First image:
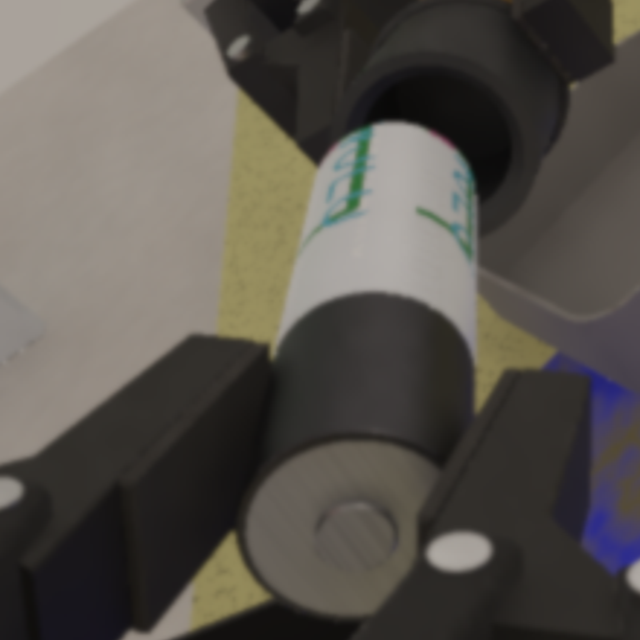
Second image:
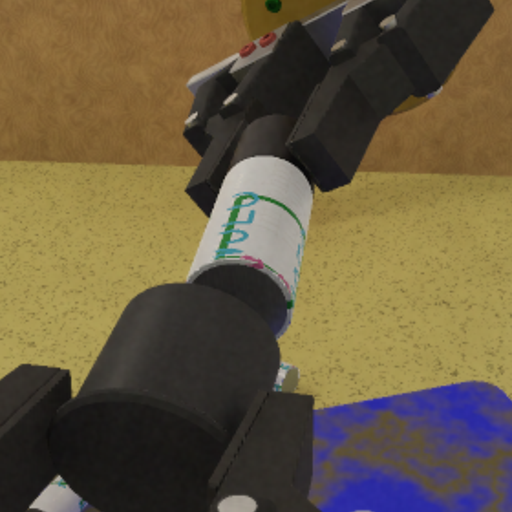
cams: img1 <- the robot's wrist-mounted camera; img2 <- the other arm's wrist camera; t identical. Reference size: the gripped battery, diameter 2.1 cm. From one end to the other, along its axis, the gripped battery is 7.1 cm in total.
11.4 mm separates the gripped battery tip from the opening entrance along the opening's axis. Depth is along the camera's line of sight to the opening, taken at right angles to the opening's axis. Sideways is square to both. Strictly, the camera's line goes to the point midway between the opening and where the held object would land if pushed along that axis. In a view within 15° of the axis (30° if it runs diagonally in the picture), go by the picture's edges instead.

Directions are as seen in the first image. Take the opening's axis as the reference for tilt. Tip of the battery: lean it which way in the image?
Right
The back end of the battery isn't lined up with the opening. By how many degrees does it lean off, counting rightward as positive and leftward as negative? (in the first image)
+10°
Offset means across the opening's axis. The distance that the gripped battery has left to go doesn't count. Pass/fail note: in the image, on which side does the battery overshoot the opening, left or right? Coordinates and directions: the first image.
Left
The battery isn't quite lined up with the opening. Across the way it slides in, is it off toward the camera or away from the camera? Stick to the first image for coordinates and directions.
away
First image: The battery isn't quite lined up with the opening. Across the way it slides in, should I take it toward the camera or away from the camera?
toward
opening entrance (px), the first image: (434, 150)
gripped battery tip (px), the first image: (395, 194)
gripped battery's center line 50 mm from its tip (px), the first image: (371, 404)
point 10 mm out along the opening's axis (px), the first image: (419, 177)
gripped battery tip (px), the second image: (236, 307)
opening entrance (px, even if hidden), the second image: (199, 346)
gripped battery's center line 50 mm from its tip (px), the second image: (269, 187)
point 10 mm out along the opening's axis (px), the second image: (215, 309)
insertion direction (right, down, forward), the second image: [-0.15, 0.59, -0.79]
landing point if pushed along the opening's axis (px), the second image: (219, 349)
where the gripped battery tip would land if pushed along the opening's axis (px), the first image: (413, 163)
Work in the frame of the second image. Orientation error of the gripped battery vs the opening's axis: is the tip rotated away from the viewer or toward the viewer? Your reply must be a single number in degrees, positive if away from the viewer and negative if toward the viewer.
-10
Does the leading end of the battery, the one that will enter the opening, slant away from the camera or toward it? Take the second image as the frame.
toward
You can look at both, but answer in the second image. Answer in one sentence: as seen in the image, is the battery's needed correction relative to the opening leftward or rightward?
Its needed correction is leftward.
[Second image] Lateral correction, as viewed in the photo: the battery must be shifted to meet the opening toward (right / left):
Left
